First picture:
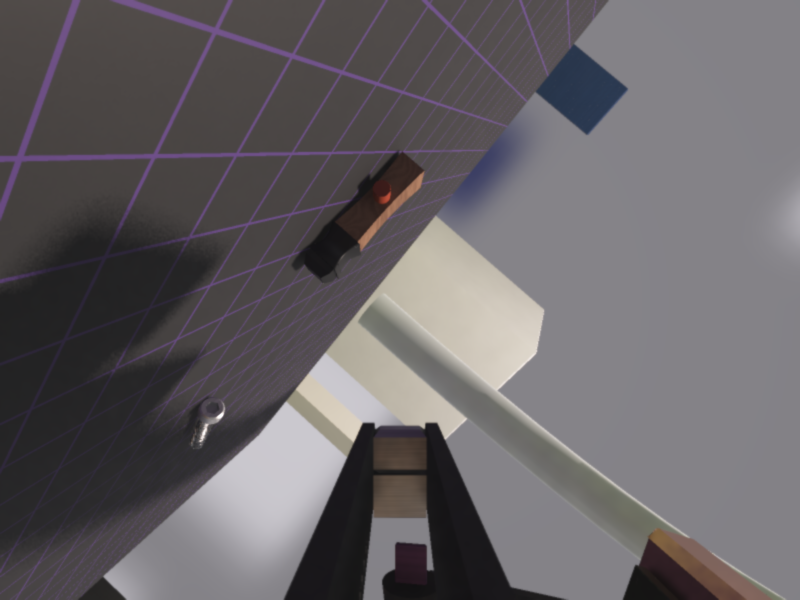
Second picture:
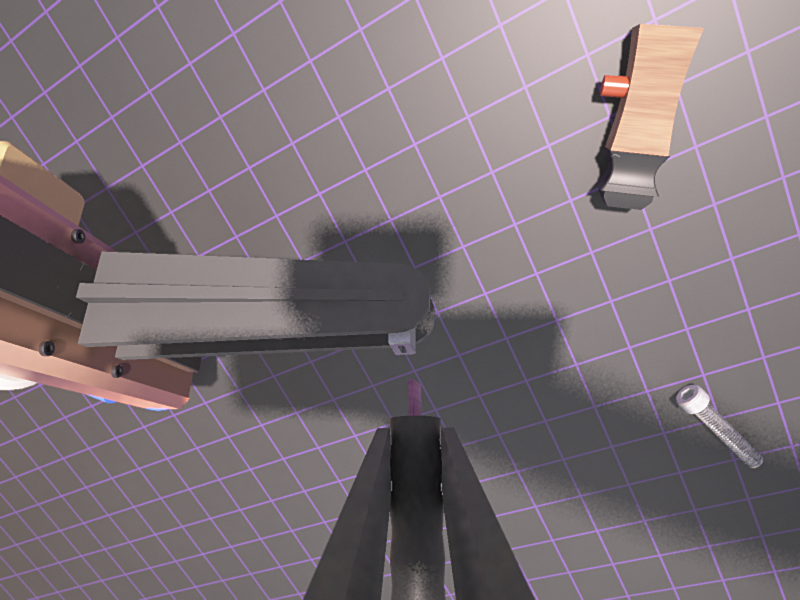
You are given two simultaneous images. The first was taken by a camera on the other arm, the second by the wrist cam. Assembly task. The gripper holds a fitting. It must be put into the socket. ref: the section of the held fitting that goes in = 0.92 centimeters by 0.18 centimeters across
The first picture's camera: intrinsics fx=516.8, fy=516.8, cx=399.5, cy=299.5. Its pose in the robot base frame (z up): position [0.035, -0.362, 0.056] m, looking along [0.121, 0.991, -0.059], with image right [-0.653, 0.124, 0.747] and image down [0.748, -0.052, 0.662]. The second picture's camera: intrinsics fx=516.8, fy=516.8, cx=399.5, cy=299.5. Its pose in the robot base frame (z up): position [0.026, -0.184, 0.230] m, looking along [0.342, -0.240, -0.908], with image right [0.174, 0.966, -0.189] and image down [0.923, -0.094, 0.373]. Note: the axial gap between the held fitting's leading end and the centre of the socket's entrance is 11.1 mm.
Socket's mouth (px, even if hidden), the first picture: (399, 513)
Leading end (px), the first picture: (410, 544)
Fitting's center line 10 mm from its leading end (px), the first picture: (410, 578)
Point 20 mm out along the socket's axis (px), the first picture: (399, 583)
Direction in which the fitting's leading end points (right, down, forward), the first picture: [0.00, -1.00, -0.05]
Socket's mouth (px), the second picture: (402, 349)
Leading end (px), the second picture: (414, 382)
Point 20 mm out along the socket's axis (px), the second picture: (403, 413)
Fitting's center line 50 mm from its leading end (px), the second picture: (417, 566)
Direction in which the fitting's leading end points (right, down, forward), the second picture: [-0.01, -0.94, 0.34]
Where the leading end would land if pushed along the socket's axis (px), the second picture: (414, 346)
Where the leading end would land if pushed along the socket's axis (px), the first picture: (411, 506)

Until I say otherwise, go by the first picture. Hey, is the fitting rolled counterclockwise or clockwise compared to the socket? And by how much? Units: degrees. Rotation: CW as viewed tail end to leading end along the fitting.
Counterclockwise, 9 degrees

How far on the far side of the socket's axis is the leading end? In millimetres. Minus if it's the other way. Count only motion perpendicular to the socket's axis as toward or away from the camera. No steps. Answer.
4.0

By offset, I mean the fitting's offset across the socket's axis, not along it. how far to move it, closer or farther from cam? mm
closer, 4.0 mm

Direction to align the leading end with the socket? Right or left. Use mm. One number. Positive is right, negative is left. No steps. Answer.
-3.1

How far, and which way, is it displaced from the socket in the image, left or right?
3.1 mm right

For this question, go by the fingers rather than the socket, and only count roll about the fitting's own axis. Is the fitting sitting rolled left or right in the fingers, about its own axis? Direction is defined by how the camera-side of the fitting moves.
Left

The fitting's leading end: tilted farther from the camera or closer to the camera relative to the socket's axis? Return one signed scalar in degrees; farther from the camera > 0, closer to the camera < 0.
0

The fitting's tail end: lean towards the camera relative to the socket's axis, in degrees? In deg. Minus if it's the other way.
0

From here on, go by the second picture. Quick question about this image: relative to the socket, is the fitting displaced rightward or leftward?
It's displaced rightward.

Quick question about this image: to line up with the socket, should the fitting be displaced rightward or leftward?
It should be displaced leftward.
